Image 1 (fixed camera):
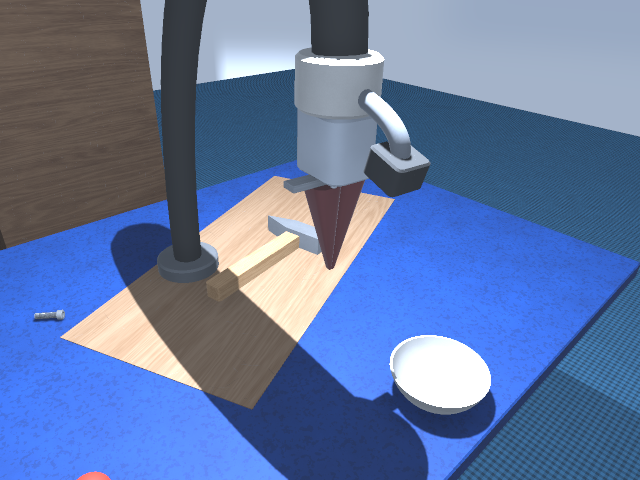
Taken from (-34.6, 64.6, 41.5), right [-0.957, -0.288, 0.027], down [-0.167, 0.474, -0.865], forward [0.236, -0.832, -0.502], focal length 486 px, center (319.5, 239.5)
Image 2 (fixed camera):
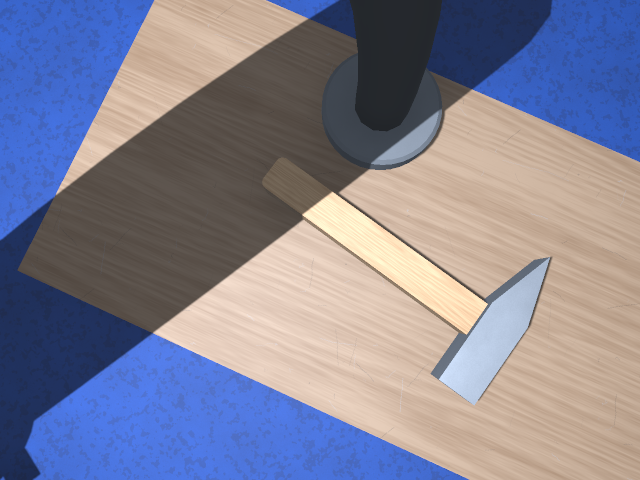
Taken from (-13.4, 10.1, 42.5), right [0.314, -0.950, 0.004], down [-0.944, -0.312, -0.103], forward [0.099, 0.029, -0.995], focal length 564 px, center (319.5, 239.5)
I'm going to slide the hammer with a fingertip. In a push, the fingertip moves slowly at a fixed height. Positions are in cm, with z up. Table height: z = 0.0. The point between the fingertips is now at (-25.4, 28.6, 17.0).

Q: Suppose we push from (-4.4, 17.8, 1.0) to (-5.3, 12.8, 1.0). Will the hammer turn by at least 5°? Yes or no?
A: No

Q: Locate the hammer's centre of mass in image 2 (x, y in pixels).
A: (476, 327)
